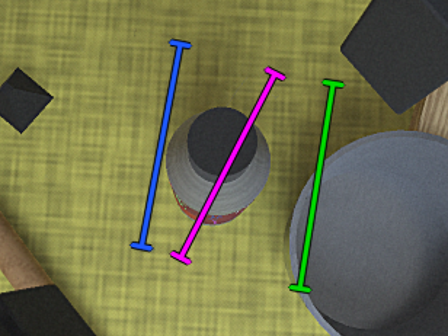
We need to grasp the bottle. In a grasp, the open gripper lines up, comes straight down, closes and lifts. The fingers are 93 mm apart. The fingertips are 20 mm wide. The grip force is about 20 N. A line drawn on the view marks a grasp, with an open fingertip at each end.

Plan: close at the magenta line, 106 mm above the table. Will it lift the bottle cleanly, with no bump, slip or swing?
Yes
